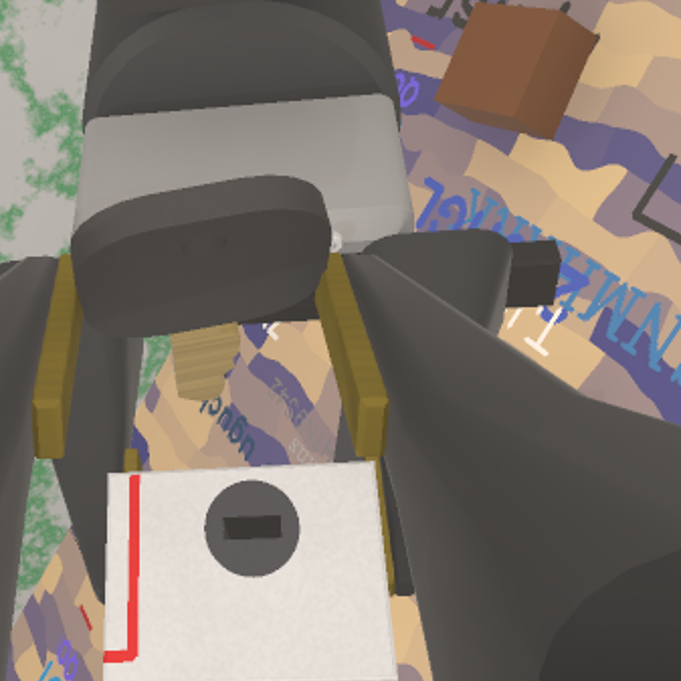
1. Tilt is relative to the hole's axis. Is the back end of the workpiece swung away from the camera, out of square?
No

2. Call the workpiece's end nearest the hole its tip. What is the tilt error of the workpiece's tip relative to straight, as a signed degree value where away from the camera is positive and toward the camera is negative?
+4°

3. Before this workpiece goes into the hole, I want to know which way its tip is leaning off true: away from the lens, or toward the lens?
Away from the lens

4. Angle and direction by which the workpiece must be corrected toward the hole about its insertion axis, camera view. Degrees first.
10° clockwise

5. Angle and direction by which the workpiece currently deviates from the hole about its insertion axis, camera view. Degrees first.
10° counterclockwise

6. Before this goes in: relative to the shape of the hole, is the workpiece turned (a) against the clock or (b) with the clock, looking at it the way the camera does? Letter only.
a

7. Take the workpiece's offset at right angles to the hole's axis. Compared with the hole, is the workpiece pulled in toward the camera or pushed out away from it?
Pushed out

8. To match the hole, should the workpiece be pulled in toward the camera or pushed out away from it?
Pulled in

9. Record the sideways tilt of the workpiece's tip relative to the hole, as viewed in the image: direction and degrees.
Left, 4°

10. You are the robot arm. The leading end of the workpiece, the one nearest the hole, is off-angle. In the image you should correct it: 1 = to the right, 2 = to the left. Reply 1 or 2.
1

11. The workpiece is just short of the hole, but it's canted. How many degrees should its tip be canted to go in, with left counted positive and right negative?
-4°

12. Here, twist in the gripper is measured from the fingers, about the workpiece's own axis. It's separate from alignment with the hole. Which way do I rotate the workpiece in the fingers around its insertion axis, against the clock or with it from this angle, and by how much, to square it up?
With the clock, 10°

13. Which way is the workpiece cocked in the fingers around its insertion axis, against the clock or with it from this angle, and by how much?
Against the clock, 10°

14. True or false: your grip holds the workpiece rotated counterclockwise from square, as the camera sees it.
True

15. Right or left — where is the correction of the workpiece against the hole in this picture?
Right

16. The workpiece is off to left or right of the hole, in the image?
Left
